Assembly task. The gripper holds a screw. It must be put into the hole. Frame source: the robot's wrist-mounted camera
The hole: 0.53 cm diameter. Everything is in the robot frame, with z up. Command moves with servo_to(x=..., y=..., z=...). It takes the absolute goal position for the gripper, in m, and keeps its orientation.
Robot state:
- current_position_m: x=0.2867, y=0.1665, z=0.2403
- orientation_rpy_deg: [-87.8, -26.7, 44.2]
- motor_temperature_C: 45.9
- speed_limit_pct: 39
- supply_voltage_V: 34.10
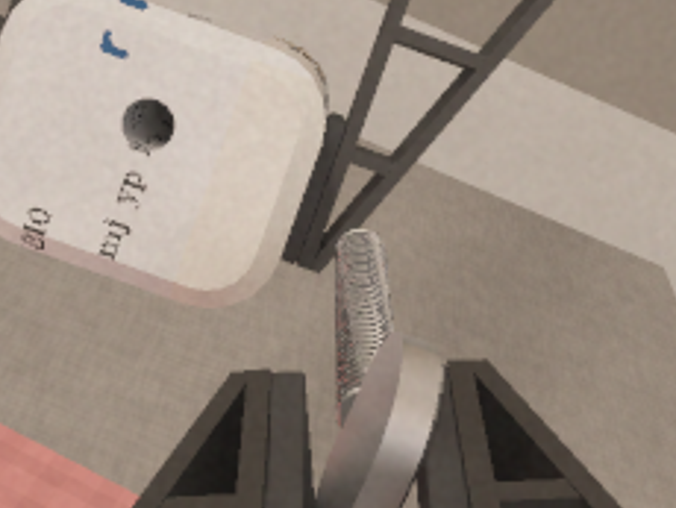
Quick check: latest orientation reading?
[-87.8, -26.7, 44.2]
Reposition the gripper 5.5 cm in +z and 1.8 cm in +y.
servo_to(x=0.2867, y=0.1845, z=0.2953)
